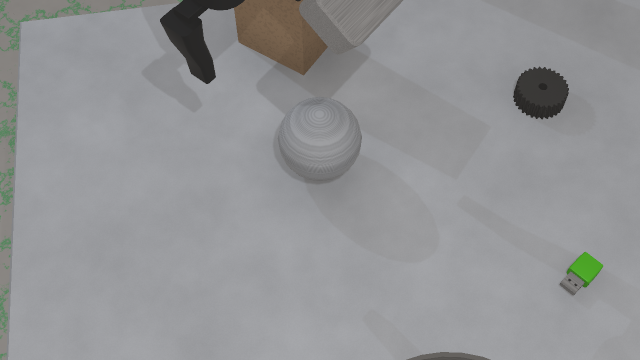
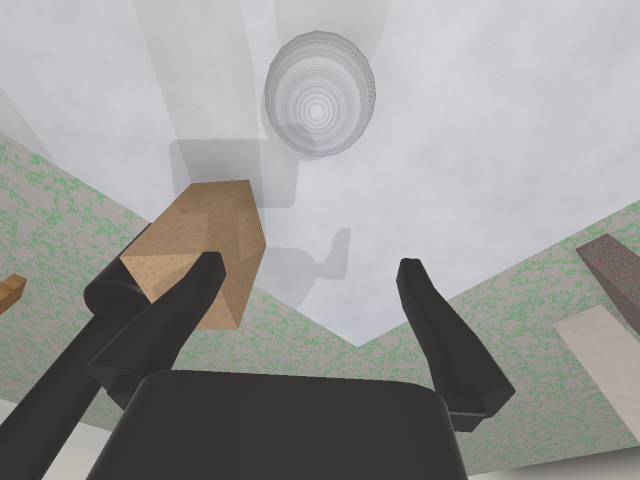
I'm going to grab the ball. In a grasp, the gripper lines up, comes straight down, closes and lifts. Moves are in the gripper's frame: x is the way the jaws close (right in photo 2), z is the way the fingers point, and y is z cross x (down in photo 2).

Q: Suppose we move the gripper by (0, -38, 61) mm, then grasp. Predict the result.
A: It slips out of the fingers as they lift.

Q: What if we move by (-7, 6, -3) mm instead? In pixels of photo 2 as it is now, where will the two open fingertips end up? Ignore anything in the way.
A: (211, 276) and (382, 282)

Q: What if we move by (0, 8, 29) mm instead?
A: (243, 242) and (387, 247)

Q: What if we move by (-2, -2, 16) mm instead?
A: (228, 242) and (388, 247)

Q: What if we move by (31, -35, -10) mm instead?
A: (275, 217) and (502, 223)
